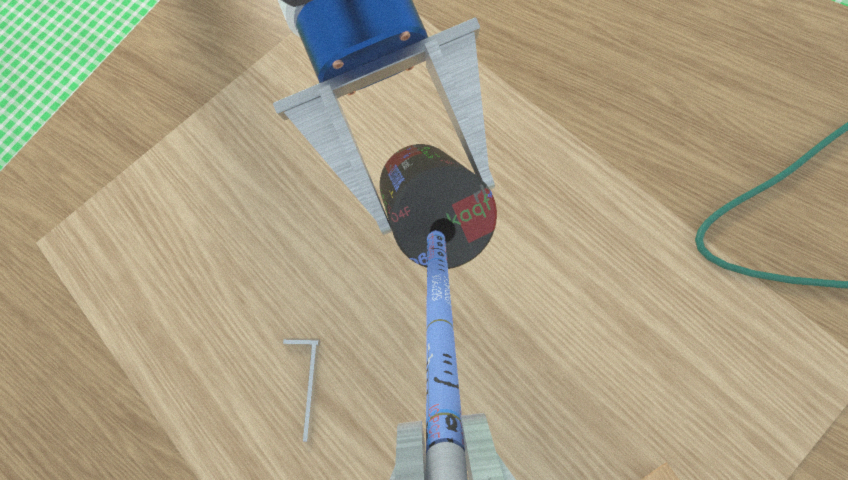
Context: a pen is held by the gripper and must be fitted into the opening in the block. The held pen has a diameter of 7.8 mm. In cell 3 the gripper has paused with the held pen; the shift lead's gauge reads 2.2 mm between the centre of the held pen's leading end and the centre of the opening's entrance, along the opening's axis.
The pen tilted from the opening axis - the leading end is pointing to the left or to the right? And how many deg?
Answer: 10° right

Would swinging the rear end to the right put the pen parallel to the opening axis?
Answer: Yes

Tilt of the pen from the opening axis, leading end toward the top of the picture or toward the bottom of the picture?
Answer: Up

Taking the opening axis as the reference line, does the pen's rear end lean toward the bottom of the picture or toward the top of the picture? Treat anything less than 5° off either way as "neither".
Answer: neither

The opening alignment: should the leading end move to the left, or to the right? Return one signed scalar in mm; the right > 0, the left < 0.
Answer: 4

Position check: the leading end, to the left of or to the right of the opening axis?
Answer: Left

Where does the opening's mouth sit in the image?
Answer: (442, 231)

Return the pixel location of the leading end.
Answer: (435, 230)

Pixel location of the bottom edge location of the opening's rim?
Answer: (442, 243)

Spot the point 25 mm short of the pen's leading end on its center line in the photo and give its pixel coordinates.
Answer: (436, 252)

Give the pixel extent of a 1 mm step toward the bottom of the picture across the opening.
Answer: 2.1

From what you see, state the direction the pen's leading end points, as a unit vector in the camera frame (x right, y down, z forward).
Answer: [0.00, -0.37, 0.93]

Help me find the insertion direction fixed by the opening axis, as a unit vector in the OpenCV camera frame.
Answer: [-0.17, -0.32, 0.93]

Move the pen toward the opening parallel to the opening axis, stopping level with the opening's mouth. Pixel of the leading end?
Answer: (434, 229)
